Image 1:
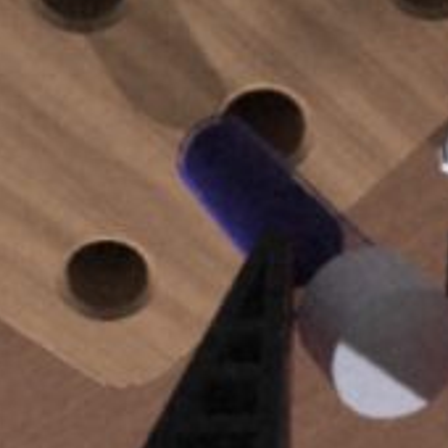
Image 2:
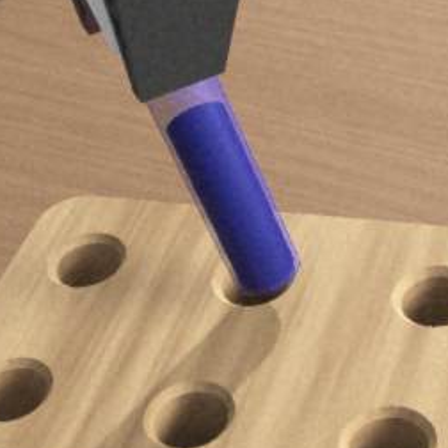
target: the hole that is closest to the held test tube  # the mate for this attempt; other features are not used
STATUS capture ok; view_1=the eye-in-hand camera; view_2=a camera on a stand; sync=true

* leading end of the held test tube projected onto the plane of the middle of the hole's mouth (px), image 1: [215, 138]

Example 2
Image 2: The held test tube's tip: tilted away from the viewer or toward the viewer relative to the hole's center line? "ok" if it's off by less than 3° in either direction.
toward

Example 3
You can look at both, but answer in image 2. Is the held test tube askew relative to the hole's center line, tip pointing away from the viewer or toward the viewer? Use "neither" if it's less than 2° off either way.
toward
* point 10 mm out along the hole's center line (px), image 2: [245, 240]

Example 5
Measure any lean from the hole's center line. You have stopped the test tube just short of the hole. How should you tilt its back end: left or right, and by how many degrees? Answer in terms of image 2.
Right, 11°

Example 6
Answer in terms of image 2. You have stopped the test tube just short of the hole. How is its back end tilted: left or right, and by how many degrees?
Left, 11°
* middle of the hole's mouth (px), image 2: [253, 276]
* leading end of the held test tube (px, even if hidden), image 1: [217, 154]
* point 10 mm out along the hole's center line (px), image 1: [268, 161]
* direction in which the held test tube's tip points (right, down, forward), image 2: [0.37, 0.78, 0.50]
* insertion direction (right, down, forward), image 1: [-0.13, -0.51, 0.85]
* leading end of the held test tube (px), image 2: [269, 276]

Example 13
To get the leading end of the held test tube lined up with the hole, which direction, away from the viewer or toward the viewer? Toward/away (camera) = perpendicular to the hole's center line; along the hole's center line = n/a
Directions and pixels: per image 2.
away

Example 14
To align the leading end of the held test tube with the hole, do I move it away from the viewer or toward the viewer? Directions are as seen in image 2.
away
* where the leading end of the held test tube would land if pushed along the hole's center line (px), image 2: [273, 296]
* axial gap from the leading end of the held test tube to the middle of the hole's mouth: 5 mm
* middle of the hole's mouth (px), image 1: [262, 132]
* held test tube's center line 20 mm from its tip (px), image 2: [230, 193]
